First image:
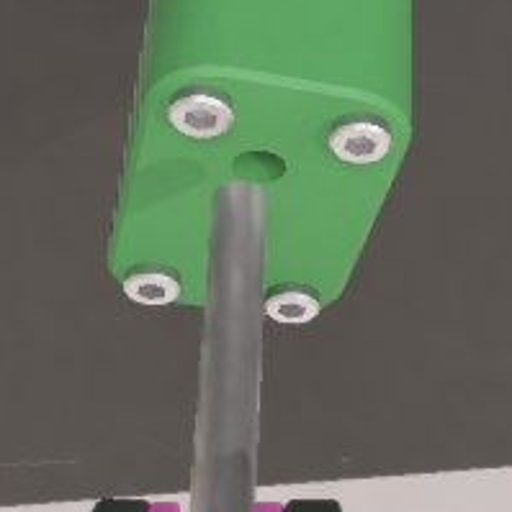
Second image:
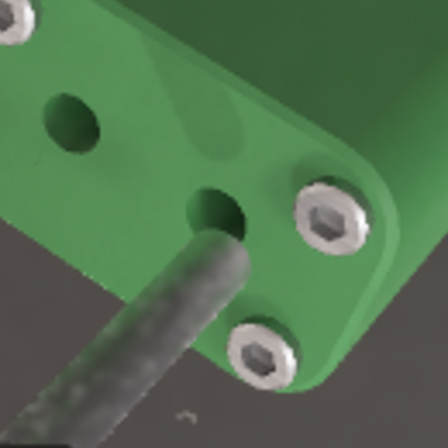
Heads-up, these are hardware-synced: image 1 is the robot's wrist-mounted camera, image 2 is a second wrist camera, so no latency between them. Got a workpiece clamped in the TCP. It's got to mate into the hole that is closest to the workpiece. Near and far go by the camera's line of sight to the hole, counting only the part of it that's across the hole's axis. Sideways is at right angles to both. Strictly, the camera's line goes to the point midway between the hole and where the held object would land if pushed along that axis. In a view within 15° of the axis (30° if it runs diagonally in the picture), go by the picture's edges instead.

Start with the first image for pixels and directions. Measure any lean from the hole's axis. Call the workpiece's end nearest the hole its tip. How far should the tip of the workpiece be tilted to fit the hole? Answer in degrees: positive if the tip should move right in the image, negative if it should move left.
+2°

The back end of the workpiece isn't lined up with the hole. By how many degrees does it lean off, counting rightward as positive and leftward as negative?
+2°

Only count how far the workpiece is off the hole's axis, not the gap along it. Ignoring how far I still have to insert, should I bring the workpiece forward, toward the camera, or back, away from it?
I should bring it back.
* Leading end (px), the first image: (240, 197)
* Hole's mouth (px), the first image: (258, 167)
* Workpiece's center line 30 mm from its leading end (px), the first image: (223, 485)
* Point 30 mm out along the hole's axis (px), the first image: (235, 435)
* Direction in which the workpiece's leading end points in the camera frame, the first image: [-0.06, -0.74, 0.67]
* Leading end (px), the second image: (220, 259)
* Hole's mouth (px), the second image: (215, 218)
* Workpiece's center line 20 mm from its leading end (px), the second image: (90, 397)
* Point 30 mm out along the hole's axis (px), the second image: (21, 409)
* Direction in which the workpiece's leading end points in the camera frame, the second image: [0.56, -0.42, 0.71]
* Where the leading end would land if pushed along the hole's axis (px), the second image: (256, 222)
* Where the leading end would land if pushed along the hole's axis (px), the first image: (245, 145)

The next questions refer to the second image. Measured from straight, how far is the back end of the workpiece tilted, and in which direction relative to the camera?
2°, away from the camera

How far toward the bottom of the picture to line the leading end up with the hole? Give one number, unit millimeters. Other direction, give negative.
-3

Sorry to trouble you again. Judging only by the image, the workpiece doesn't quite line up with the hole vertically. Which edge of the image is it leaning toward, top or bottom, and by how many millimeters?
Bottom, 3 mm
